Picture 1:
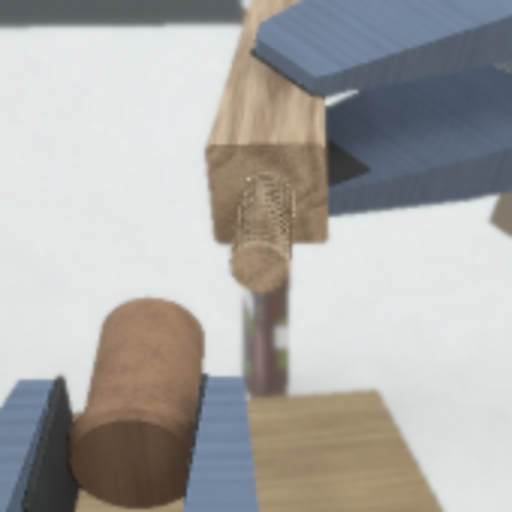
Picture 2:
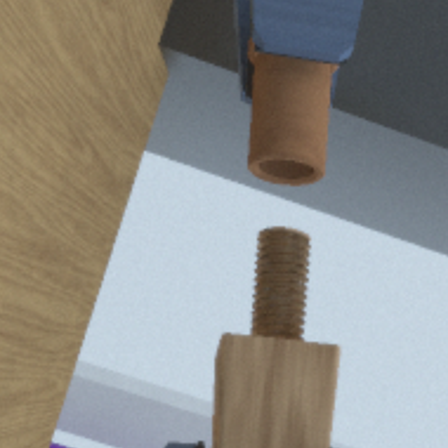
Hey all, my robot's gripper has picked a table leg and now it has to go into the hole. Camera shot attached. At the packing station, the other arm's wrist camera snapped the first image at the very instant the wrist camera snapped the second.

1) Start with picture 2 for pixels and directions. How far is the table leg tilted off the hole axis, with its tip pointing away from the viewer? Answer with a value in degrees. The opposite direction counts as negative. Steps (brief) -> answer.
If it were straight, the table leg would be seen about 72° from end-on
It's seen about 70° from end-on
Its rear end leans 72 - 70 = 2° toward the viewer, so its tip points away from the viewer
Answer: 2
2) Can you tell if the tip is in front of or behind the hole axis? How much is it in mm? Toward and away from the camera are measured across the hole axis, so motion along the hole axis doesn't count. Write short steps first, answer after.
Picture 2: tip at x=284, y=235, hole at x=286, y=172
Picture 1: tip at x=259, y=268, hole at x=153, y=337
Let g be the gap along the axis, d the offset away from picture 2's camera, and s the offset to the right in picture 2
s ≈ 0.5 mm
In picture 2 it looks 11.3 mm out along the axis: 0.93 g + 0.36 d = 11.3
In picture 1 it looks 14.9 mm across the axis (right is positive): -0.99 d - 0.13 s = 14.9
Solving: g = 18.0 mm, d = -15.1 mm
Answer: 15.1 mm in front
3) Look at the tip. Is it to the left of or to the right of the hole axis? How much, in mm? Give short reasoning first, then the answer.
Tip at x=284, y=235, hole at x=286, y=172
Gap along the axis ≈ 18.0 mm
Pushed straight in, it lands at x=290, y=141
Its miss has a component of 2.5 px to the right
Scale that way ≈ 5.26 px/mm
Offset = 2.5 / 5.26 = 0.5 mm
Answer: 0.5 mm right
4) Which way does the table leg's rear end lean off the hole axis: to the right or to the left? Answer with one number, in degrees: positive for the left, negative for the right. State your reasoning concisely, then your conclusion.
Tip at x=284, y=235
30 mm back along its center line: x=272, y=397
If it were straight, that would be at x=273, y=398
The difference has a component of 0.9 px to the left
At about 5.68 px/mm, that's 0.9 / 5.68 = 0.2 mm
Its rear end leans asin(0.2 / 30) = 0° that way
Answer: 0
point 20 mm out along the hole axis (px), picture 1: x=165, y=259
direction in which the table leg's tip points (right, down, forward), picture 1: [-0.01, 0.61, -0.79]
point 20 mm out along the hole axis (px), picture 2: x=279, y=269
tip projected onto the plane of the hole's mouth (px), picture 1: x=255, y=339
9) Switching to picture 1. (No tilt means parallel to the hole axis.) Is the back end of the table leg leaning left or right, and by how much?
Right, 2°
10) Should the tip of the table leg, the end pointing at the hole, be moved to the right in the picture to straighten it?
Yes
